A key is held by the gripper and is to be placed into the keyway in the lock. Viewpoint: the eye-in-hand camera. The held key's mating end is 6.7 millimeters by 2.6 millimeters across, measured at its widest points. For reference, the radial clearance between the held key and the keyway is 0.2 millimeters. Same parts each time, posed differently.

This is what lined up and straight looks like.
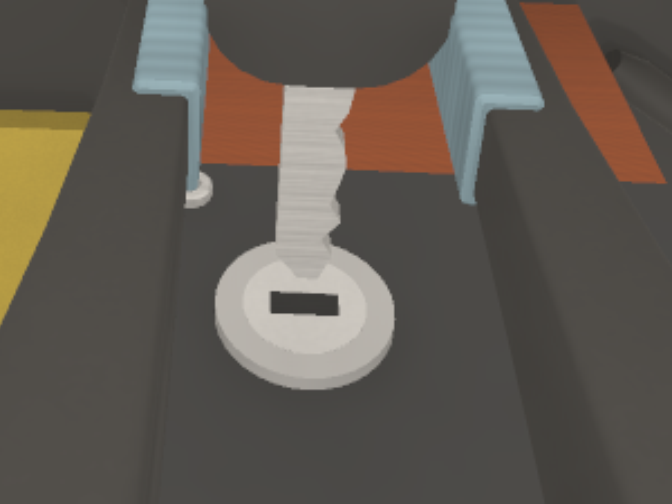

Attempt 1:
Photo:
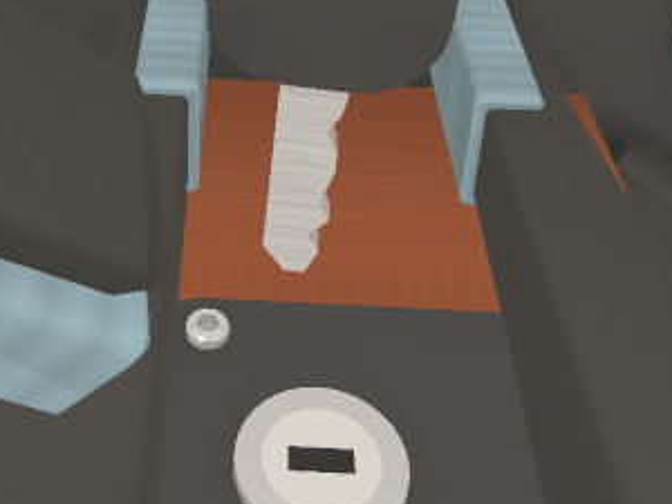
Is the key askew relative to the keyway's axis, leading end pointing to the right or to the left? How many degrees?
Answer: left, 3°
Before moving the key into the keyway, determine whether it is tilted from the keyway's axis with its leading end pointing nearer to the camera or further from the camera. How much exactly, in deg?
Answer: further, 3°
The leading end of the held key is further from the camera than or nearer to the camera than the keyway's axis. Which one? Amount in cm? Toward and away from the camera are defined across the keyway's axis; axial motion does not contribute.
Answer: further, 0.55 cm
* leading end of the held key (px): x=294, y=261
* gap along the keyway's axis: 2.16 cm

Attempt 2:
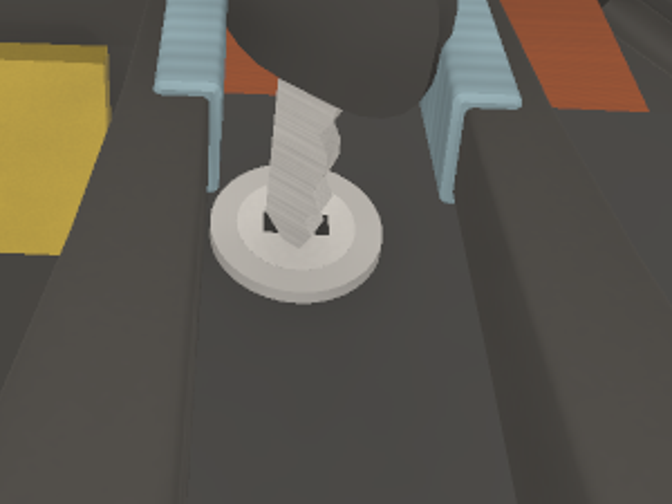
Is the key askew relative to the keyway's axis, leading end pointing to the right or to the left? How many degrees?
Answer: left, 2°
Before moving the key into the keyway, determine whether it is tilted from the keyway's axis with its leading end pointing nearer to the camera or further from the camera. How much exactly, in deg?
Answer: further, 8°
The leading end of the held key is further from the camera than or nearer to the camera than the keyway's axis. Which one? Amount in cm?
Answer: nearer, 0.20 cm
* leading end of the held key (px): x=297, y=235
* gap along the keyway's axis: 0.04 cm
